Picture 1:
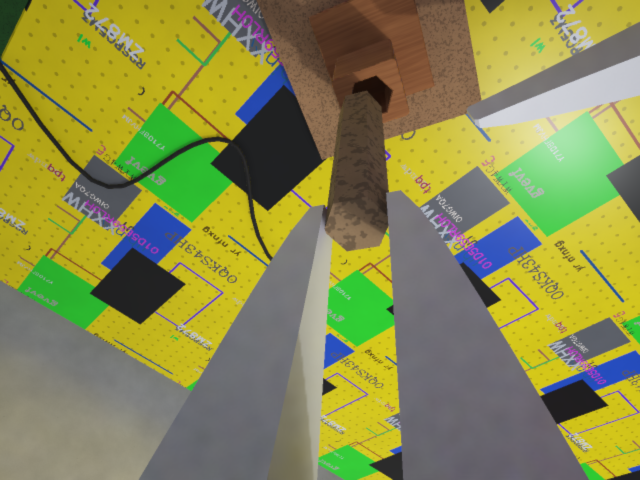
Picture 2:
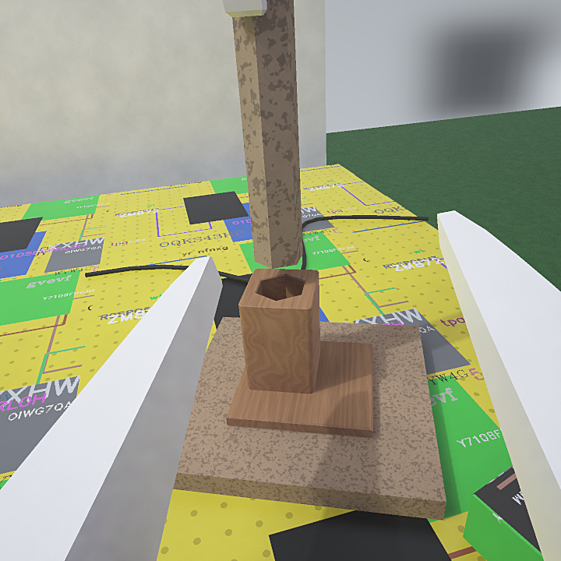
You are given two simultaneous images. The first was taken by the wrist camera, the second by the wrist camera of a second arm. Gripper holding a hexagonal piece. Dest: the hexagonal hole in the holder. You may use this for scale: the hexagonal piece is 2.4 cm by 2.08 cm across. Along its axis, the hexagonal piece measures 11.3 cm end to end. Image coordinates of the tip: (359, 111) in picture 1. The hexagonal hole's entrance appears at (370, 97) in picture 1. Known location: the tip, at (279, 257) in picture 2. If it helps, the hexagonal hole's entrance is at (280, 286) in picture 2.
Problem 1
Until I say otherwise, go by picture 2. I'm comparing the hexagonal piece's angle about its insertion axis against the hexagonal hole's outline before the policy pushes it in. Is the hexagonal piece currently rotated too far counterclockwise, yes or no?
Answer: No.
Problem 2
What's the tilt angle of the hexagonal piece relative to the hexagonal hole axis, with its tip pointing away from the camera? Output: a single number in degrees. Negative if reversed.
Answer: 0
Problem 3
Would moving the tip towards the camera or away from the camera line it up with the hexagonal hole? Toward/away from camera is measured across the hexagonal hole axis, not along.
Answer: towards
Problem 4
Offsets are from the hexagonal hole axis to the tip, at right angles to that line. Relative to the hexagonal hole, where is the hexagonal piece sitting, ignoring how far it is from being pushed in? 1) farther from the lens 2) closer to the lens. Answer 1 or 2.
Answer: 1
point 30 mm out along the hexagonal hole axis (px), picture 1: (371, 116)
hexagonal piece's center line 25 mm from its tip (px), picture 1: (359, 128)
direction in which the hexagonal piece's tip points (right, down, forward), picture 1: [0.08, -0.59, 0.80]
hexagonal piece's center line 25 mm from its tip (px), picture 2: (275, 208)
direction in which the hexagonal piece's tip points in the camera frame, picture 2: [0.06, 0.87, 0.48]
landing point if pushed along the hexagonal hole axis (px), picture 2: (280, 279)
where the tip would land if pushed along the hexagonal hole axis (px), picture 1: (360, 104)
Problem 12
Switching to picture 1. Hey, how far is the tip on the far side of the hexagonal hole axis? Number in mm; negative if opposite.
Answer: 3.4
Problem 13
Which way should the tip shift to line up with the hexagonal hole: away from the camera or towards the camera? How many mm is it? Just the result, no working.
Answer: 3.4 mm towards
